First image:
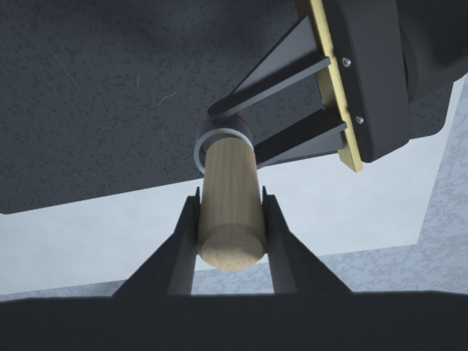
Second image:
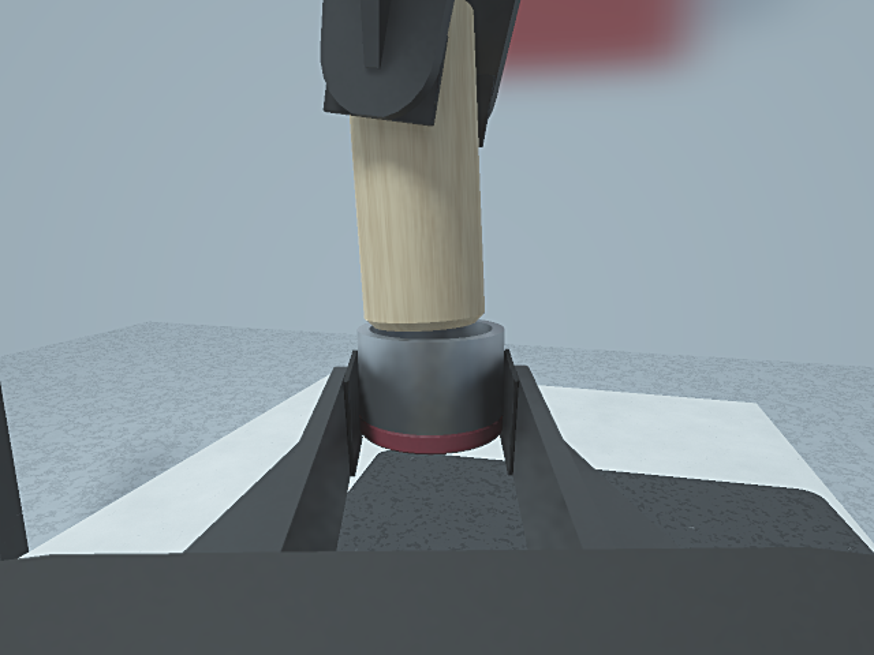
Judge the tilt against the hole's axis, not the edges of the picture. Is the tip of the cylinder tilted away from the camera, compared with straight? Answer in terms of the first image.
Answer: No

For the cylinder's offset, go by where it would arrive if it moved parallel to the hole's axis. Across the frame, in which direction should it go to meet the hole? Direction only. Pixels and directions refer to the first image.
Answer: left
